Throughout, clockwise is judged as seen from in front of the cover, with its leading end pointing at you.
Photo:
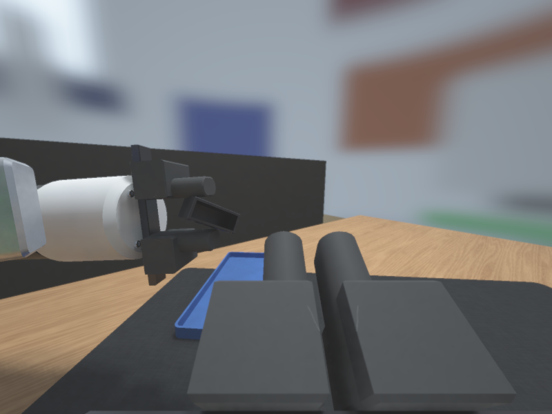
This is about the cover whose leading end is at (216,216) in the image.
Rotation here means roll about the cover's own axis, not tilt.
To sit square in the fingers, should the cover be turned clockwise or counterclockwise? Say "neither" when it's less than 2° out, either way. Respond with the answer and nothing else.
Counterclockwise
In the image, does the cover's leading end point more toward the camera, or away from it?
Toward
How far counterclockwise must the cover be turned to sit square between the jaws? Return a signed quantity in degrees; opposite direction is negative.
26.1
